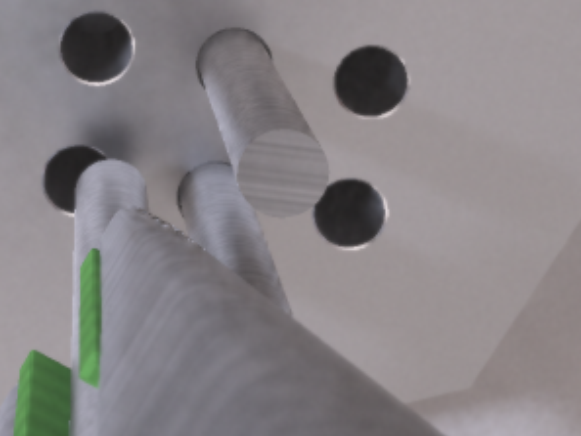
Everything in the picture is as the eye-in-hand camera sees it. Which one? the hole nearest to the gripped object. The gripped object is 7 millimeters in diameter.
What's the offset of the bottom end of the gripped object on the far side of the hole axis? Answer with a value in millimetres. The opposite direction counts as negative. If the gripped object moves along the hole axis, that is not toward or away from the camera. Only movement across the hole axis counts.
-1.0

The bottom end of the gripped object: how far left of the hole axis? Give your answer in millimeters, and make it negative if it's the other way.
-3.1

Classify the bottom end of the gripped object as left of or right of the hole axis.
right

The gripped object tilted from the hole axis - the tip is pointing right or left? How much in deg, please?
0.1° right
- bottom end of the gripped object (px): (111, 194)
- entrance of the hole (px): (79, 180)
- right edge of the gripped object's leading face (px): (147, 193)
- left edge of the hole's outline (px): (43, 181)
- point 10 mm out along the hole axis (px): (78, 213)
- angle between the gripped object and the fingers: 0.0°
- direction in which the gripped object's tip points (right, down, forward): [0.01, -0.18, 0.98]
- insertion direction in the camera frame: [0.01, -0.17, 0.99]
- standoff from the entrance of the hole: 7.4 mm
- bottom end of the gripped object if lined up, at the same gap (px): (78, 204)
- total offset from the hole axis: 3.3 mm
